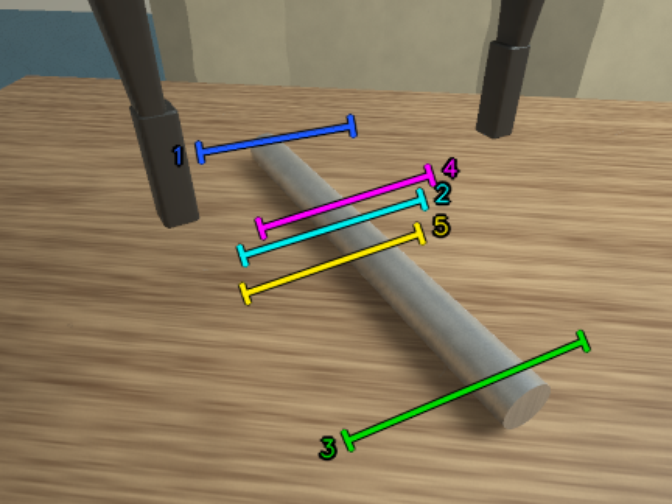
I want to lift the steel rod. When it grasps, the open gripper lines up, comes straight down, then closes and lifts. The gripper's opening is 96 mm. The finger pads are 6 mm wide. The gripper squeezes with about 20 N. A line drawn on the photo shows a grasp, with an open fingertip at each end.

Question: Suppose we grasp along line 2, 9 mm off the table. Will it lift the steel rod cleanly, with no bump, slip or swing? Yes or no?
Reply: Yes
